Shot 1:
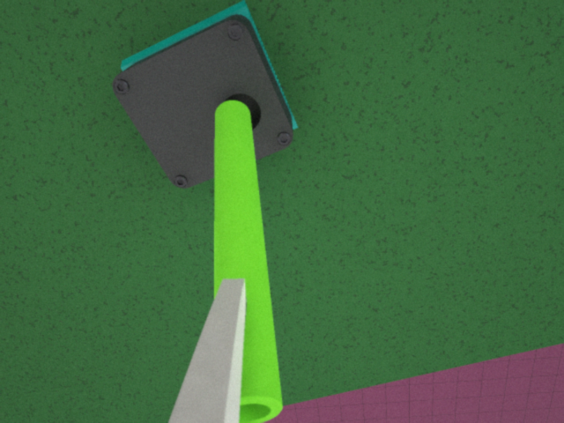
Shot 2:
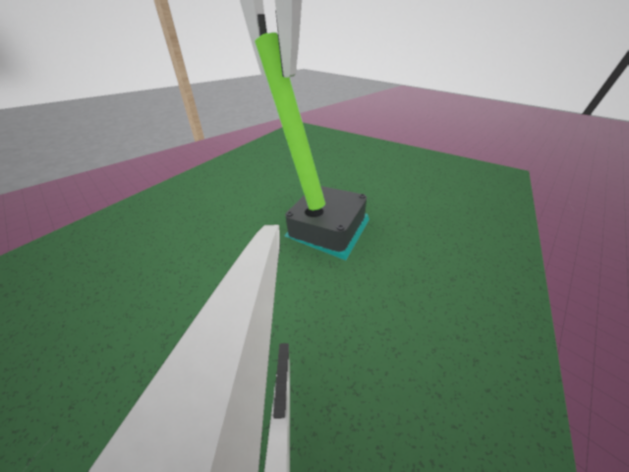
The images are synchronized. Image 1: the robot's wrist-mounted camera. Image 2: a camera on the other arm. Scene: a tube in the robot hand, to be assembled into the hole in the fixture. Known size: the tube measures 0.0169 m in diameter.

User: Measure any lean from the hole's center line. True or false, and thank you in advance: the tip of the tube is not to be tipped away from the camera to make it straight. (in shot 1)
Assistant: False
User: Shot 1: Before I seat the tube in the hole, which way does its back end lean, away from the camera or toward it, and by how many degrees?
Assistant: Away from the camera, by 11 degrees.
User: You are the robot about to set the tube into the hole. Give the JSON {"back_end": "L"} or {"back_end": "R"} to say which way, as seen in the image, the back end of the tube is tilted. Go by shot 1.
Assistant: {"back_end": "R"}
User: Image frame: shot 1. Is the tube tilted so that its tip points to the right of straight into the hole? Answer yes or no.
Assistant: no
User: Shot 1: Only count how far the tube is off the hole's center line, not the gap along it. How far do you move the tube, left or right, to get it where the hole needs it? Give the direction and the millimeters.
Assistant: 3.5 mm right
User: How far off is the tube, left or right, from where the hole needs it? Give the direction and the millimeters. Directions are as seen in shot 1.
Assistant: 3.5 mm left
